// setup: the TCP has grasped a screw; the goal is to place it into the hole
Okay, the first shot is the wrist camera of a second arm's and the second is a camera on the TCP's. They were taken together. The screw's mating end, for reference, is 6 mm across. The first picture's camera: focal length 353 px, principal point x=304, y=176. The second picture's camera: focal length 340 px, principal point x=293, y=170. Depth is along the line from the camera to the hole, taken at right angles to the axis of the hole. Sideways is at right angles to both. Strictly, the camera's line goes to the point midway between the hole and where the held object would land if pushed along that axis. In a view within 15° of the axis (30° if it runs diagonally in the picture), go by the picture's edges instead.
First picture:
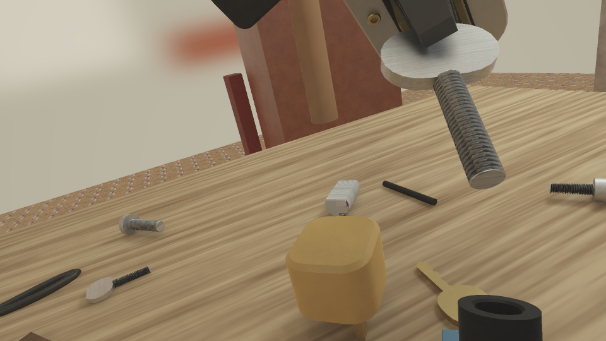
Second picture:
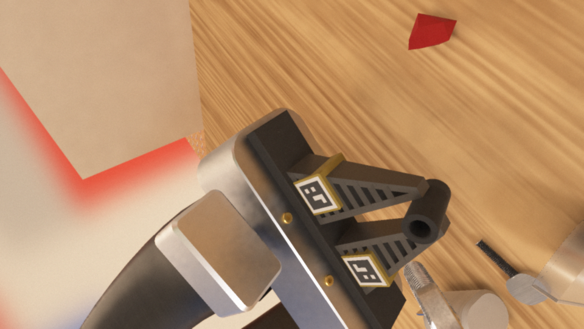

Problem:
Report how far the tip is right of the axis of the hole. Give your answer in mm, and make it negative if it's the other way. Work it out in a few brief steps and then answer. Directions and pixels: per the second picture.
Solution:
Tip at x=413, y=270, hole at x=419, y=229
Gap along the axis ≈ 19.9 mm
Pushed straight in, it lands at x=429, y=228
Its miss has a component of 9.1 px right
Scale that way ≈ 3.41 px/mm
Offset = 9.1 / 3.41 = 2.7 mm
So: 2.7
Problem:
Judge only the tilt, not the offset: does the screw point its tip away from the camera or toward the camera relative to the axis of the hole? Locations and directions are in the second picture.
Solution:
Away
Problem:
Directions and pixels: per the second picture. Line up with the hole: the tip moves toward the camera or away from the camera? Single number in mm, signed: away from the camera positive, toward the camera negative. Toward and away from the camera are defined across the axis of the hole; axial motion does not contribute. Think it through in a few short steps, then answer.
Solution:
The second picture: tip at x=413, y=270, hole at x=419, y=229
The first picture: tip at x=487, y=180, hole at x=497, y=306
Let g be the gap along the axis, d the offset away from the second picture's camera, and s the offset to the right in the second picture
s ≈ 2.7 mm
In the second picture it looks 10.9 mm out along the axis: 0.63 g + 0.78 d - 0.01 s = 10.9
In the first picture it looks 19.9 mm out along the axis: 0.95 g - 0.11 d + 0.27 s = 19.9
Solving: g = 19.9 mm, d = -2.1 mm
So: 2.1
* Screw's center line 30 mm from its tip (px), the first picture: x=441, y=67
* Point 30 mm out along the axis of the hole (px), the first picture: x=490, y=117
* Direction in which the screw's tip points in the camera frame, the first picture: [0.04, 0.82, -0.57]
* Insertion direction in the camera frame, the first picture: [0.02, 1.00, -0.02]
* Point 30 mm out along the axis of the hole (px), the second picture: x=391, y=297
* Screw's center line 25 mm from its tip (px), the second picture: x=445, y=322
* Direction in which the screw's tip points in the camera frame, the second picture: [0.10, -0.12, 0.99]
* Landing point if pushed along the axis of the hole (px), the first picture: x=492, y=299
